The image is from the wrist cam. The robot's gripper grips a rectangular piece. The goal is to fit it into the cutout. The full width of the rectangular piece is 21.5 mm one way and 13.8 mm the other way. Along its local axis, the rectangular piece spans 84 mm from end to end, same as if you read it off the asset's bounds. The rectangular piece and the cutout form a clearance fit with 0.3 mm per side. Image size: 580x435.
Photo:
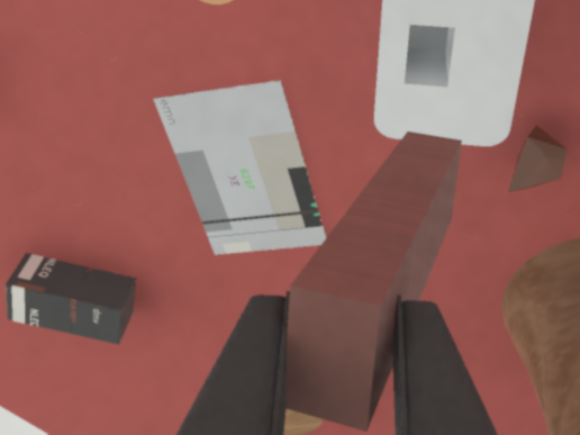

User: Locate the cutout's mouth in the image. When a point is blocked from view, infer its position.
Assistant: [429, 56]
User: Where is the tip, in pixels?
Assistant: [429, 175]
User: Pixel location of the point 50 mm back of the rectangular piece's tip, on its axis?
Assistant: [383, 260]
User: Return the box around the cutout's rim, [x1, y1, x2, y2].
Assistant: [404, 24, 455, 87]
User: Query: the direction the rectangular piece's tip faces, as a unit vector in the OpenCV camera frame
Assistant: [0.31, -0.23, 0.92]
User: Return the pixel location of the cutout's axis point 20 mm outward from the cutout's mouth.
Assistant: [429, 88]
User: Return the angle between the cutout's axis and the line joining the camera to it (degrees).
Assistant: 28°
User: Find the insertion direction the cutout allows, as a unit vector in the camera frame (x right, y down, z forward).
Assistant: [0.11, -0.52, 0.85]
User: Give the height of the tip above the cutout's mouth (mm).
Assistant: 61.7 mm
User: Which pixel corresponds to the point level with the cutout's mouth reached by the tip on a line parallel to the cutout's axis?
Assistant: [428, 59]
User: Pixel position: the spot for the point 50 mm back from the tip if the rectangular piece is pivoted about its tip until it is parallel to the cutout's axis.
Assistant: [431, 329]
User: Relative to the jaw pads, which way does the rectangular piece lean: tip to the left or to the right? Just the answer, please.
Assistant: Right
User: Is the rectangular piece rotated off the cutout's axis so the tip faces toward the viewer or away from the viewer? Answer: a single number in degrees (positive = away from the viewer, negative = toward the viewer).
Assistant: +18
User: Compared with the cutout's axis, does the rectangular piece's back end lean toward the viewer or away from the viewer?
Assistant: Toward
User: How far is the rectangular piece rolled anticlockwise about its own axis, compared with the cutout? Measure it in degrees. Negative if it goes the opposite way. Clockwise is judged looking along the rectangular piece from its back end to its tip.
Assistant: +1
